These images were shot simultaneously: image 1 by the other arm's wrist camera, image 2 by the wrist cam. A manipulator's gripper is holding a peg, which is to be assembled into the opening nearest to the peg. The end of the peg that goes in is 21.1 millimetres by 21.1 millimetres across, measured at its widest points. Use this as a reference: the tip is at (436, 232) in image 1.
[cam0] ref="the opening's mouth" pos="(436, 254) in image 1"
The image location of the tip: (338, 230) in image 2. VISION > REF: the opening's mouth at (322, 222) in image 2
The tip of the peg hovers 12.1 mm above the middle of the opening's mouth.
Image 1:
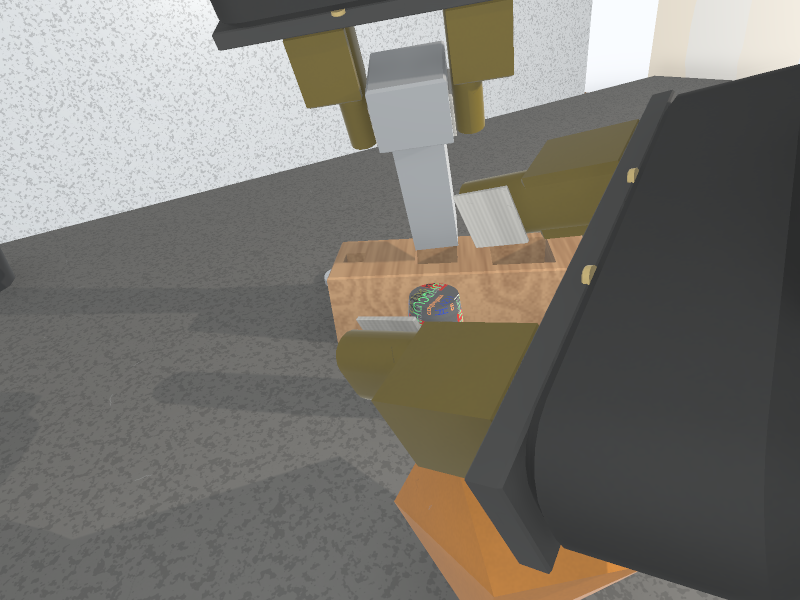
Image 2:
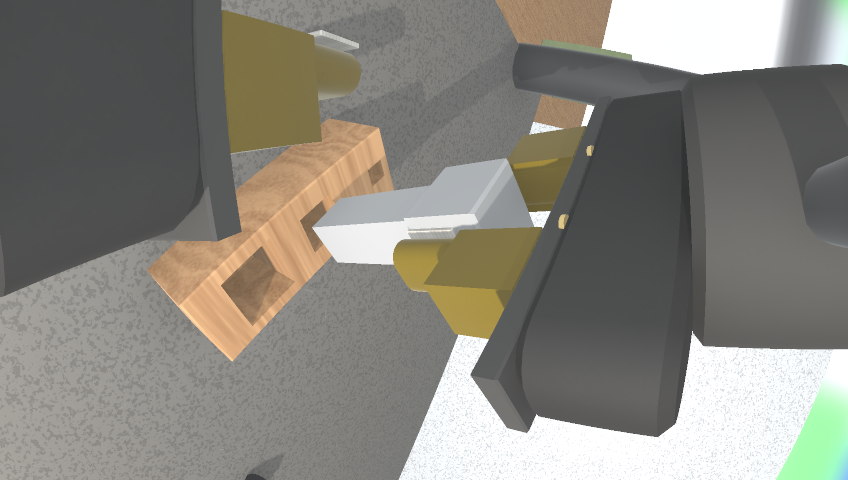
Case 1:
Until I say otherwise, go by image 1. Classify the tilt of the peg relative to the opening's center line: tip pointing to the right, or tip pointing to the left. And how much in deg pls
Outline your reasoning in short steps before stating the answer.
Tip at (436, 232)
50 mm back along its center line: (421, 150)
If it were straight, that would be at (430, 131)
The difference has a component of 10.4 px to the left
At about 2.26 px/mm, that's 10.4 / 2.26 = 4.6 mm
Its tail end leans asin(4.6 / 50) = 5° that way, so its tip points to the right
Final answer: Right, 5°
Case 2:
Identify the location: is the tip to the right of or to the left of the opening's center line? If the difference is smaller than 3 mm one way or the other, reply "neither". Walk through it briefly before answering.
Tip at (436, 232), opening at (436, 254)
Gap along the axis ≈ 12.1 mm
Pushed straight in, it lands at (437, 254)
Its miss has a component of 1.5 px to the right
Scale that way ≈ 1.94 px/mm
Offset = 1.5 / 1.94 = 0.8 mm
Final answer: neither
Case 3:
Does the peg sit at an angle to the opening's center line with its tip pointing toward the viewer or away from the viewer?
Away
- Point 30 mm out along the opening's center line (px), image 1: (433, 198)
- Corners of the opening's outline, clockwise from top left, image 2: (299, 220), (330, 192), (343, 224), (315, 252)
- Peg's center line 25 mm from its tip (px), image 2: (374, 228)
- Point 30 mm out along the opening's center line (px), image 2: (368, 242)
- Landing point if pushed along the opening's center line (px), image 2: (321, 222)
